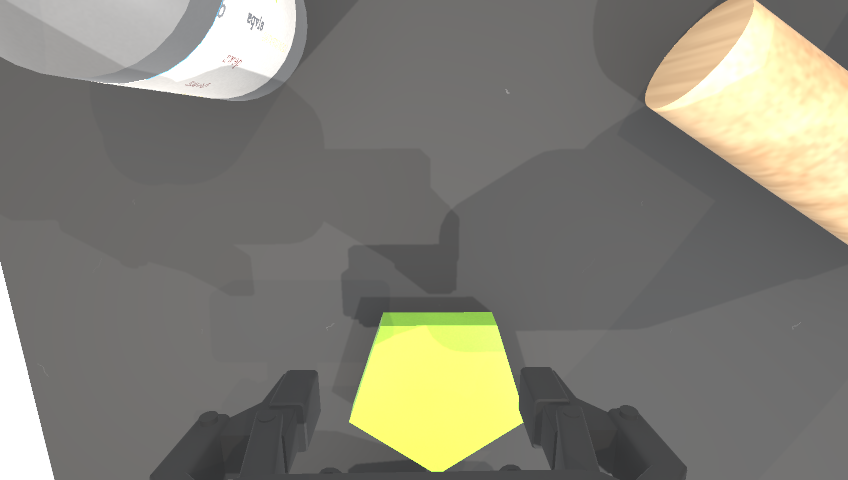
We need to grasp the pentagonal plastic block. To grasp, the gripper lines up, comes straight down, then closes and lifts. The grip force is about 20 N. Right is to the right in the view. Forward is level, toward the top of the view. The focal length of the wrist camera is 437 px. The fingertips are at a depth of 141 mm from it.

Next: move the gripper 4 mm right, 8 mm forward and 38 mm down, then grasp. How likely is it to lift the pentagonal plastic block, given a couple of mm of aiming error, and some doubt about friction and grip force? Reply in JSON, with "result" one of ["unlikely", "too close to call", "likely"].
{"result": "likely"}

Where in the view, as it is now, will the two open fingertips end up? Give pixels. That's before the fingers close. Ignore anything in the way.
(349, 318) and (509, 316)
